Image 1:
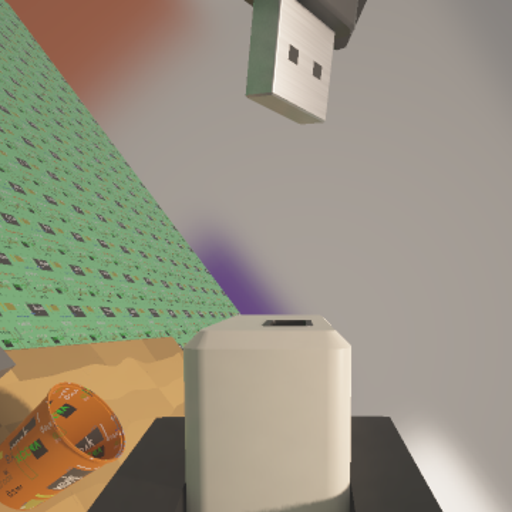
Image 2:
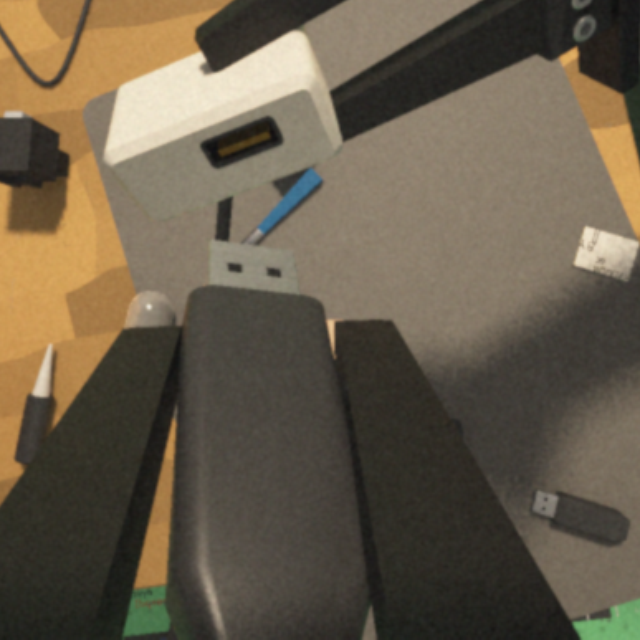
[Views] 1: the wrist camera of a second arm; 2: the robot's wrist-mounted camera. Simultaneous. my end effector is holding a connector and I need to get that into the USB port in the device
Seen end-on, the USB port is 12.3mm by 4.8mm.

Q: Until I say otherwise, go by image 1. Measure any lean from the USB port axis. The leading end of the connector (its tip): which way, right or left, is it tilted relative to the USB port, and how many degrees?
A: Left, 5.9°
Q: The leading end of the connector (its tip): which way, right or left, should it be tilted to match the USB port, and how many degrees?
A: Right, 5.9°
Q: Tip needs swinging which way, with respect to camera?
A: Toward the camera.
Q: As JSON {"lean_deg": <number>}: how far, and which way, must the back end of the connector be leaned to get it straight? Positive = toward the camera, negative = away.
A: {"lean_deg": -2.8}
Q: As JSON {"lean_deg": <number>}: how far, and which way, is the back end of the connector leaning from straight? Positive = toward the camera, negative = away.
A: {"lean_deg": 2.8}
